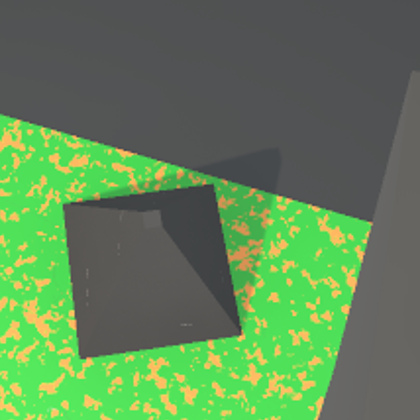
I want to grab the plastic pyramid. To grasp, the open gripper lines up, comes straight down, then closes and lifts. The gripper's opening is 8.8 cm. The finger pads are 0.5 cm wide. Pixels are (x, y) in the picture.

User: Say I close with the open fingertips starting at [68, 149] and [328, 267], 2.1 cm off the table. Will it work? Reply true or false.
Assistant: false
